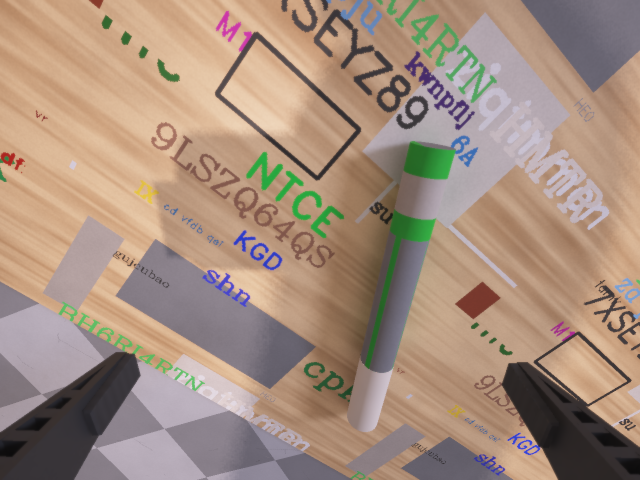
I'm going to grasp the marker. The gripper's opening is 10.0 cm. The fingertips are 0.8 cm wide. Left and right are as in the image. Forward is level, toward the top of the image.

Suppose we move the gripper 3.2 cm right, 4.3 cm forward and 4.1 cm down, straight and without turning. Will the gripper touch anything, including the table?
No.
